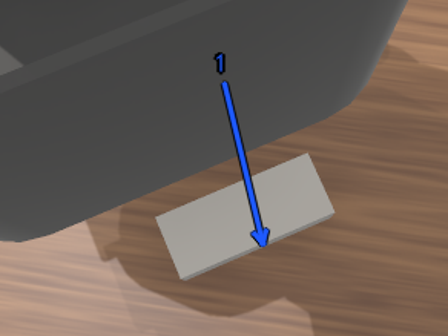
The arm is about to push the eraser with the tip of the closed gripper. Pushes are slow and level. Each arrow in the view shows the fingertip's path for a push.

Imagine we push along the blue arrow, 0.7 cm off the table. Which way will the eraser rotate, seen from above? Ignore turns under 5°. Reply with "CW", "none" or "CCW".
CW
